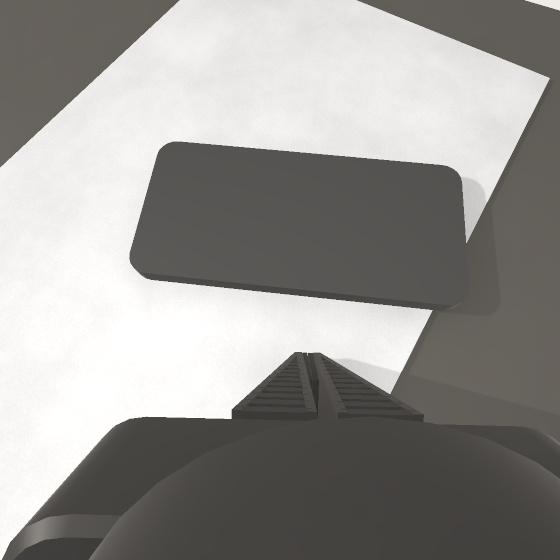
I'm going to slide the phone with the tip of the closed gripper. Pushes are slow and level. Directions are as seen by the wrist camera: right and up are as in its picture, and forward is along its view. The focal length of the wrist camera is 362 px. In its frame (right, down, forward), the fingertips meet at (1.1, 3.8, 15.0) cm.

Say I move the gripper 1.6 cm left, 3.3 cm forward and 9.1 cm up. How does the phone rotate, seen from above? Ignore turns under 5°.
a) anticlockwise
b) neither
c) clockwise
c

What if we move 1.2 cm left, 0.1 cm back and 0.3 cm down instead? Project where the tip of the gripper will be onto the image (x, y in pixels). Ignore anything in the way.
(277, 378)

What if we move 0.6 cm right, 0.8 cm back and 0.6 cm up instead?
(324, 361)
